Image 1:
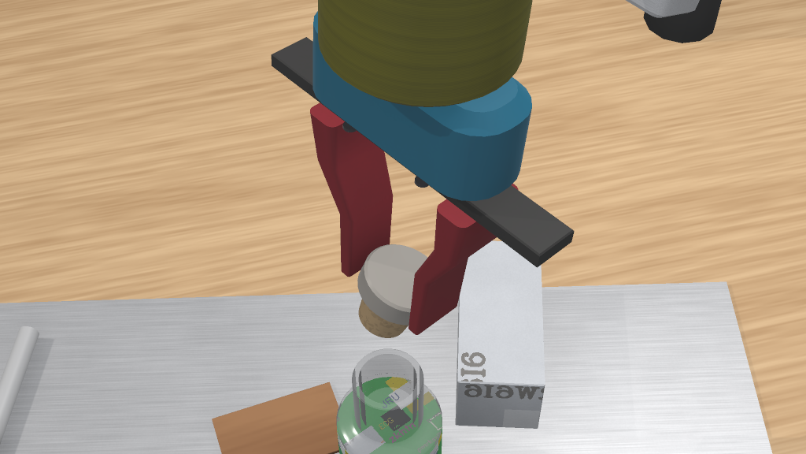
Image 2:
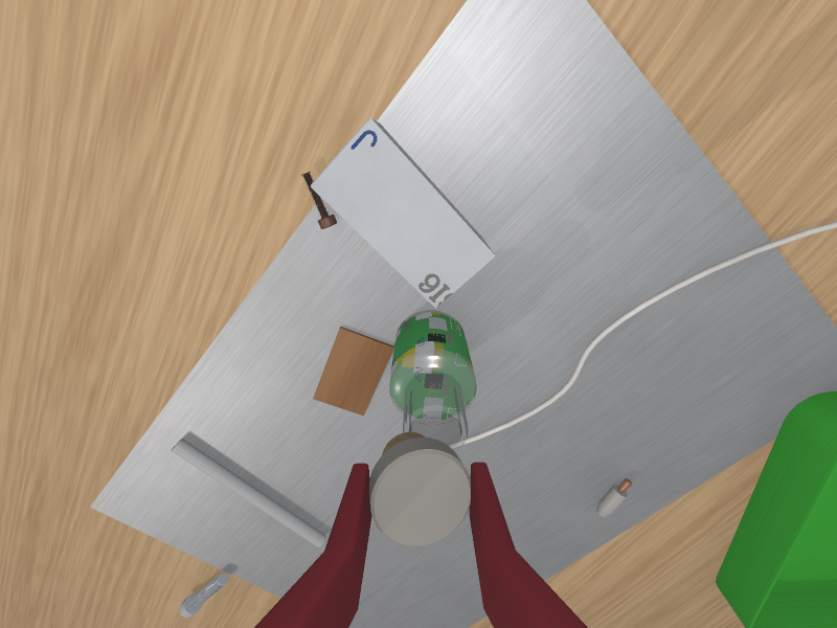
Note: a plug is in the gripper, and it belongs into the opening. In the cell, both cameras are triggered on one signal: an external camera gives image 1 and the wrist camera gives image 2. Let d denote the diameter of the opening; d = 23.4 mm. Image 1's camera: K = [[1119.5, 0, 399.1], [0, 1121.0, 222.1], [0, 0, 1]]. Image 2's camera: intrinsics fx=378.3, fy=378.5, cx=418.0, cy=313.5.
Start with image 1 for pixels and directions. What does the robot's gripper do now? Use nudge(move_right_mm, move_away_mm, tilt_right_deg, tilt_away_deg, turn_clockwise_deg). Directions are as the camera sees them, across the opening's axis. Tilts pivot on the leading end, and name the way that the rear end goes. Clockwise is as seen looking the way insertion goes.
nudge(1.1, -13.9, -20, -2, 0)

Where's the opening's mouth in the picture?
(387, 378)

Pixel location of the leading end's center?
(382, 317)

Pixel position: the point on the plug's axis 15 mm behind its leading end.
(395, 294)

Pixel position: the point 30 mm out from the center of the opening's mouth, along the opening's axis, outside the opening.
(386, 335)

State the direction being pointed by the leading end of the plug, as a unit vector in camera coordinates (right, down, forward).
[-0.33, 0.63, 0.70]

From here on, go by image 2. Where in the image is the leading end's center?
(408, 457)

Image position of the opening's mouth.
(435, 432)

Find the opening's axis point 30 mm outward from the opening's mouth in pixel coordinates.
(438, 489)

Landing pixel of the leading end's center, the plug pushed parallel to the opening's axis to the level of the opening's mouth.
(409, 417)

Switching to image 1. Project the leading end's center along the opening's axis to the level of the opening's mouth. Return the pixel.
(383, 349)

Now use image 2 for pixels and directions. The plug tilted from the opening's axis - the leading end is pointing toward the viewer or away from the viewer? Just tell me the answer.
away

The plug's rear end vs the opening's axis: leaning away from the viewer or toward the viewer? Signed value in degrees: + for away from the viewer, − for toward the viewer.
-17

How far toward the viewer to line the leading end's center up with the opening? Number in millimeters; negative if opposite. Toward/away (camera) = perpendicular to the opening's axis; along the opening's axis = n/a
-8.3

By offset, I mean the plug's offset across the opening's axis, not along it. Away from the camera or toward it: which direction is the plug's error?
Toward the camera.
